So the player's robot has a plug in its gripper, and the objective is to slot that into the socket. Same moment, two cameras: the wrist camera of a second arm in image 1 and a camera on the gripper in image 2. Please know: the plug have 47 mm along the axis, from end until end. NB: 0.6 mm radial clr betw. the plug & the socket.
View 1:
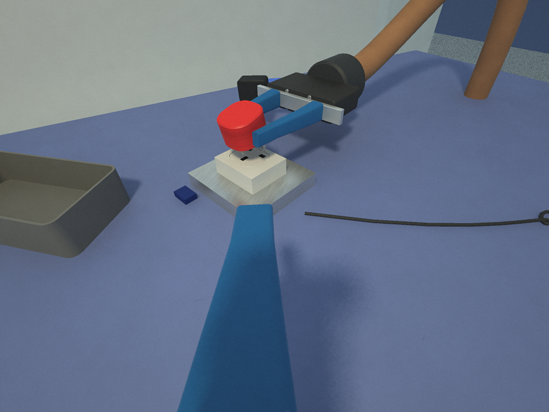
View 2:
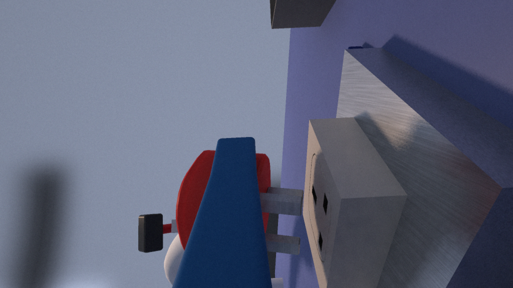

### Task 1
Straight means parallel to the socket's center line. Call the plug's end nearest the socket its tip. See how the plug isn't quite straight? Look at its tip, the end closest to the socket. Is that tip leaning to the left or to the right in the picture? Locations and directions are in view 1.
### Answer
Right
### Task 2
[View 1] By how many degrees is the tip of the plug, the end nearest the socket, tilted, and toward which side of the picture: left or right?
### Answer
9° to the right
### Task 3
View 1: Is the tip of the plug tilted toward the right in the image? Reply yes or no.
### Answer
yes
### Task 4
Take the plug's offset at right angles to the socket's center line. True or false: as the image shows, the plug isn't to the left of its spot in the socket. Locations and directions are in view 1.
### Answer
True
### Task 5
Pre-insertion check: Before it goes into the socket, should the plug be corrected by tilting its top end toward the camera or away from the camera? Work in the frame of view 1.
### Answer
Its top end should be tilted 9° away from the camera.
